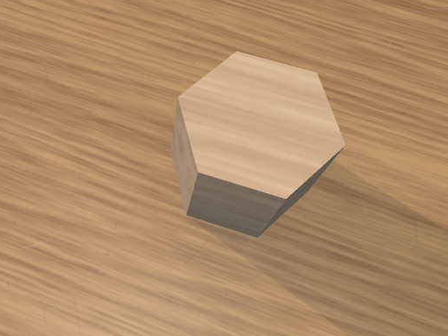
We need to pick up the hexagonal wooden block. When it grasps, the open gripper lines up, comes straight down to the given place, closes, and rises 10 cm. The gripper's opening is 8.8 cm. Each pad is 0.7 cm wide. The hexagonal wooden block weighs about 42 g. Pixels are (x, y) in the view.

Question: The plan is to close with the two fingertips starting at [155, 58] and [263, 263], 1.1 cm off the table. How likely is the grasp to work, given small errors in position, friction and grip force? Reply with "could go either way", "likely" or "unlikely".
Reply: could go either way
